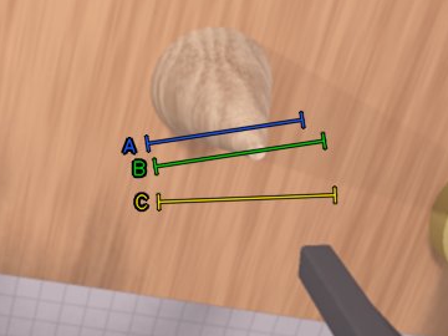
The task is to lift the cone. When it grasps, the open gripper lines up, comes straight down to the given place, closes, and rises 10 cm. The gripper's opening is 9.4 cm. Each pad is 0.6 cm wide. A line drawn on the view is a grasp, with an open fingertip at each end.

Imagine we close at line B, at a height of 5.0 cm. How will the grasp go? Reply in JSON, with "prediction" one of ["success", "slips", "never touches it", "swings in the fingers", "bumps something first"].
{"prediction": "slips"}
